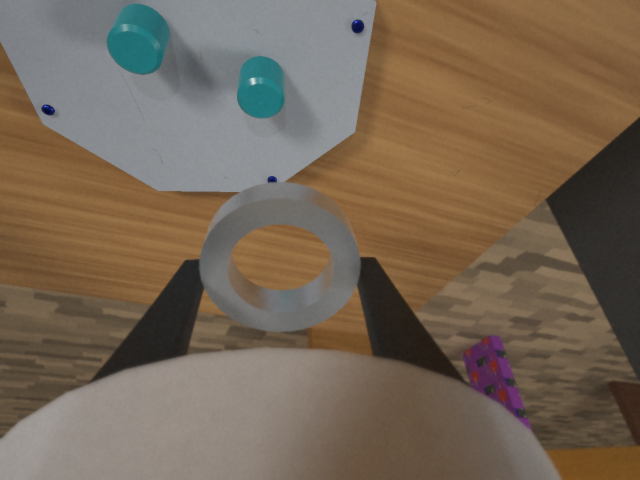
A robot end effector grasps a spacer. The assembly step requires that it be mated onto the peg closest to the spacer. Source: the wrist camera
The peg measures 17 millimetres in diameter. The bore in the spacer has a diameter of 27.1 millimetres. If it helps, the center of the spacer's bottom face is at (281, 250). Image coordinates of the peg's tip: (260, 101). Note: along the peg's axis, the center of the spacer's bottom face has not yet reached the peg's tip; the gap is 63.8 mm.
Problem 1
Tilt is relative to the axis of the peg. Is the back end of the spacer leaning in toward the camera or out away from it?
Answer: toward
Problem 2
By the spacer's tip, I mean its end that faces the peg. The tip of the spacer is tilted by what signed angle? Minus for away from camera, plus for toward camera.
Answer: -21.3°
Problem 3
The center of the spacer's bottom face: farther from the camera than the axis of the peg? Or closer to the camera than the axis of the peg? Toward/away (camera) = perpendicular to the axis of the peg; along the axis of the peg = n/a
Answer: Farther
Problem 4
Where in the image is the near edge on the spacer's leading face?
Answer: (285, 181)
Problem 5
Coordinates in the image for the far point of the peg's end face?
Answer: (260, 117)
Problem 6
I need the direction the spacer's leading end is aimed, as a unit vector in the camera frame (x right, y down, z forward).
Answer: [-0.07, -0.50, 0.86]
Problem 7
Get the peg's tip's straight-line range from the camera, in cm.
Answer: 16.4 cm
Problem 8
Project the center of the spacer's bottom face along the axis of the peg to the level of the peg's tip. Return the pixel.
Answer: (282, 111)
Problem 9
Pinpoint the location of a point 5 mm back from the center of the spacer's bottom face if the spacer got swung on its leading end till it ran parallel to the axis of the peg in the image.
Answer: (281, 265)
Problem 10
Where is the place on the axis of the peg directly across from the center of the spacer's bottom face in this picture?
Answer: (252, 241)
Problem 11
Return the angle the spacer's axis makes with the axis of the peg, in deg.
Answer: 21.4°
